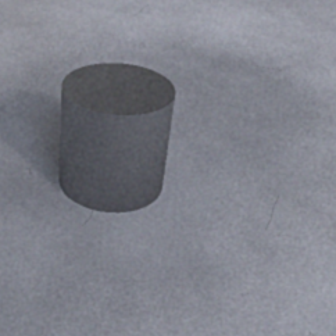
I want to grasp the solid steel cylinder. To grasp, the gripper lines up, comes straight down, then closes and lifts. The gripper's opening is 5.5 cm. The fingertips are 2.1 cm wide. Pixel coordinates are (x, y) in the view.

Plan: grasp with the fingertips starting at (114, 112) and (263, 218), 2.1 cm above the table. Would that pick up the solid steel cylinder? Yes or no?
No
